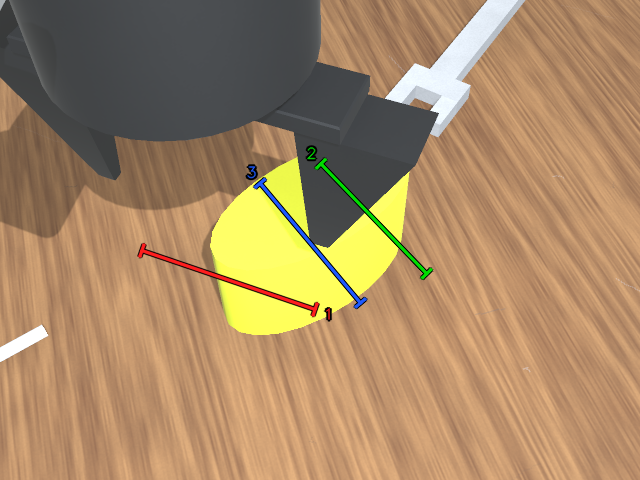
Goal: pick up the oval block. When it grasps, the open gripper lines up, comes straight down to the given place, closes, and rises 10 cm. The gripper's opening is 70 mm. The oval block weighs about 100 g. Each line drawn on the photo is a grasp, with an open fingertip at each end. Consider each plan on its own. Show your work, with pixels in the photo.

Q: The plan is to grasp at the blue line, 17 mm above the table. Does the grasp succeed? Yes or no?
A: Open fingertips: (260, 183) and (360, 302)
Way in: clear.
The fingers overlap it by 26 mm from their tips.
Width at the pads: 41 mm
Once gripped, the pads press on it head-on.
Weight: about 100 g
Center of mass: (314, 236), 1 mm horizontally from the middle of where it's gripped
The pads can hold that.
Answer: Yes

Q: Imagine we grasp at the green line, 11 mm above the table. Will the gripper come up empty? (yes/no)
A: Open fingertips: (320, 163) and (426, 273)
Way in: clear.
The fingers overlap it by 32 mm from their tips.
Width at the pads: 34 mm
Once gripped, the pads press on it about 20° from head-on.
Weight: about 100 g
Center of mass: (314, 236), 29 mm horizontally from the middle of where it's gripped
The pads can hold that.
Answer: no
